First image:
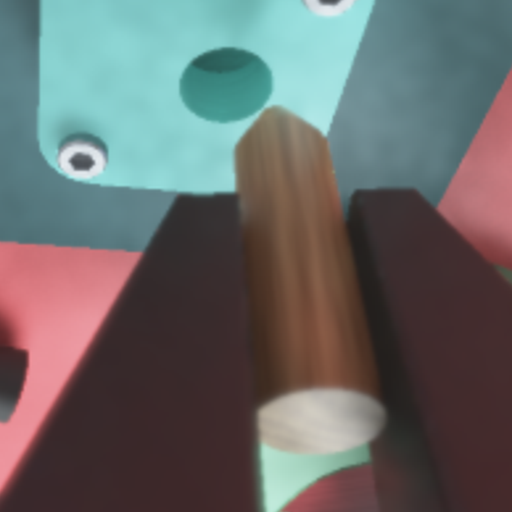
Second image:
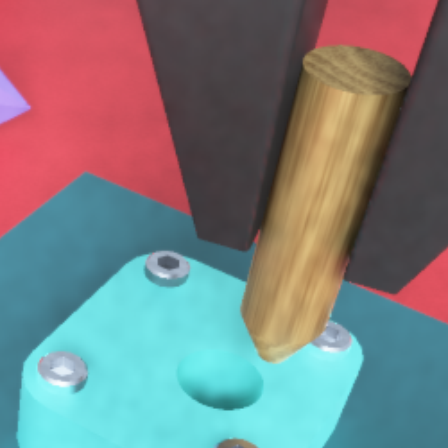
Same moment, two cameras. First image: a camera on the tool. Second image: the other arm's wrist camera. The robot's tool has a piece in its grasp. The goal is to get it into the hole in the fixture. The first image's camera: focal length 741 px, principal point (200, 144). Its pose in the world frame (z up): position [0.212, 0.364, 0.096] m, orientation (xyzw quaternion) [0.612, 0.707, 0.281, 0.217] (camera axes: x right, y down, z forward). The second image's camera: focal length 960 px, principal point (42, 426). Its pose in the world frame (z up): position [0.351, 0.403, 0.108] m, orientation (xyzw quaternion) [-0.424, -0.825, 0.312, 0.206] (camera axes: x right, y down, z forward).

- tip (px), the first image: (275, 117)
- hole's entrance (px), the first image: (226, 86)
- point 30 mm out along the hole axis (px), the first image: (248, 296)
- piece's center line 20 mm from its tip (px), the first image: (295, 260)
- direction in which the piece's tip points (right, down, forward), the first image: [-0.01, -0.67, 0.74]
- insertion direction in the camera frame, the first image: [-0.04, -0.66, 0.75]
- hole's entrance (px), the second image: (220, 378)
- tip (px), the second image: (271, 353)
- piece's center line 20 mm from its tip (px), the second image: (314, 211)
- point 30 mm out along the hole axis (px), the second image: (281, 167)
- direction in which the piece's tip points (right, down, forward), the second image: [-0.05, 0.69, 0.72]
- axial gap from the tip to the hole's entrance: 6.3 mm
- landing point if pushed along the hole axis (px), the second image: (259, 390)
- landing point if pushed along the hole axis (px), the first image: (269, 83)
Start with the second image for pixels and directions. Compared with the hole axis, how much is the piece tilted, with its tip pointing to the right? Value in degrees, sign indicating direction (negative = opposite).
1
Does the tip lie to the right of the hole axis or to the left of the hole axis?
right
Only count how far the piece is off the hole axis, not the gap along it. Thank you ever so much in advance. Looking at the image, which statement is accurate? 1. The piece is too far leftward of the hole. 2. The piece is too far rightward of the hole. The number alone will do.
2
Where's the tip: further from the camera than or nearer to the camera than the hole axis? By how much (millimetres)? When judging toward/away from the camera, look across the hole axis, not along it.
0.1 mm nearer
